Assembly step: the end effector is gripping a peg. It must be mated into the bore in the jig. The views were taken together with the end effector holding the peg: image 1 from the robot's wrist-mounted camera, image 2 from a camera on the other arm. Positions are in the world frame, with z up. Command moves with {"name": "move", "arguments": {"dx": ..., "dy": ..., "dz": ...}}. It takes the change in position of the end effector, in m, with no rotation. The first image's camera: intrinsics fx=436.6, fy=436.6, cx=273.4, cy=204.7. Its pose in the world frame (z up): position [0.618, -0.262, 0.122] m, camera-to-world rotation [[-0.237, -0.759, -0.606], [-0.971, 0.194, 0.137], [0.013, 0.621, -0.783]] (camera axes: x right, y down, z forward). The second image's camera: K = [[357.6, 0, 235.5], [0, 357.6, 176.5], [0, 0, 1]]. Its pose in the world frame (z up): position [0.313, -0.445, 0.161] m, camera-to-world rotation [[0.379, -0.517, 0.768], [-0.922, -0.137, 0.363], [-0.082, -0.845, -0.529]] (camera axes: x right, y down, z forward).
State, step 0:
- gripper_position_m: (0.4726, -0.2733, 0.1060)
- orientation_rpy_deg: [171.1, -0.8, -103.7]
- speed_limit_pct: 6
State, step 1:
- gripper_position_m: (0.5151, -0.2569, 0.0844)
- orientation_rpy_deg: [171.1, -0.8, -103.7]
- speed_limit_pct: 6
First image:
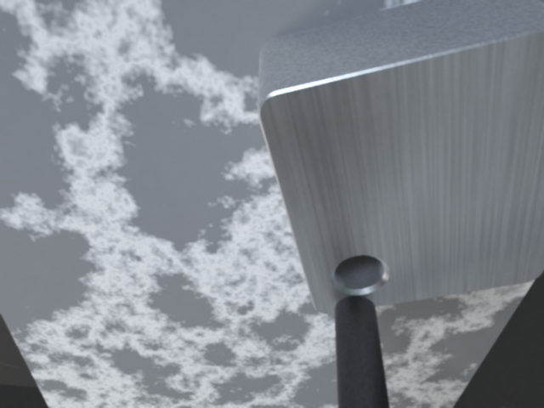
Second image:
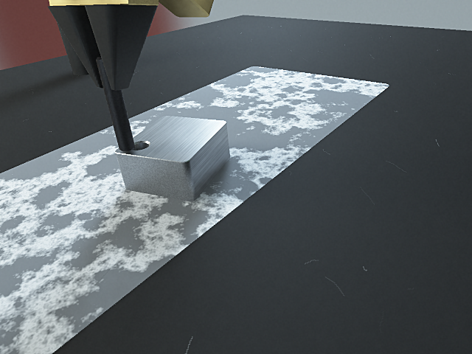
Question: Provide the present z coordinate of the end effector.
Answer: 0.0844

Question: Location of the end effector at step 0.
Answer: (0.4726, -0.2733, 0.1060)

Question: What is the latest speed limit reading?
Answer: 6%
